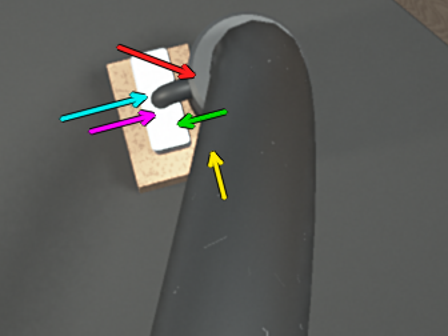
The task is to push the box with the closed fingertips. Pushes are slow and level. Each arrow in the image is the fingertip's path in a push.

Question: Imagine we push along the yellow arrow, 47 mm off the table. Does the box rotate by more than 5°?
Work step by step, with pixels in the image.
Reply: The push goes from (224, 197) to (212, 153).
In the image, it goes mostly up.
The center of mass is at (162, 122).
The push's line passes right of the center of mass.
Pushing up, right of the center of mass, turns it counterclockwise.
Answer: Yes
